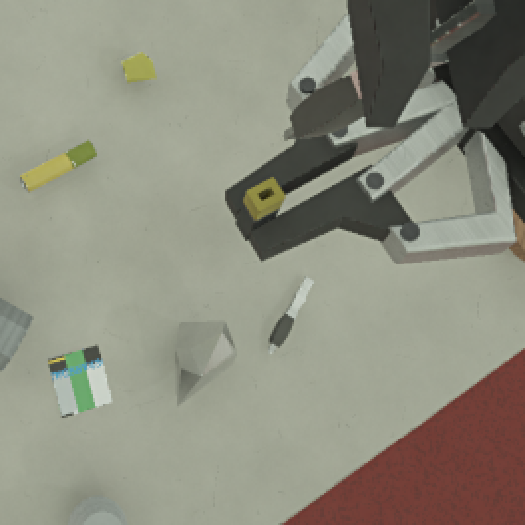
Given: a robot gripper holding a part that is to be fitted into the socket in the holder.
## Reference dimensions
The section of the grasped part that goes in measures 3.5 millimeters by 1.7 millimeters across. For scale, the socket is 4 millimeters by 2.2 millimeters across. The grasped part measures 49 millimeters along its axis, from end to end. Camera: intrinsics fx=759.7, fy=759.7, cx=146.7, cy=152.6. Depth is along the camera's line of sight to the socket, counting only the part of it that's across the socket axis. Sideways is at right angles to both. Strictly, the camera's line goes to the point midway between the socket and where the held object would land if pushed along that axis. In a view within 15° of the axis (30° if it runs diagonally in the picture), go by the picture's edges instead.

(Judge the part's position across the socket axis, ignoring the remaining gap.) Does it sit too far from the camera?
No.

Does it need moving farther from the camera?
Yes.

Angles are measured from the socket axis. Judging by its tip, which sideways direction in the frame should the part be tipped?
Right
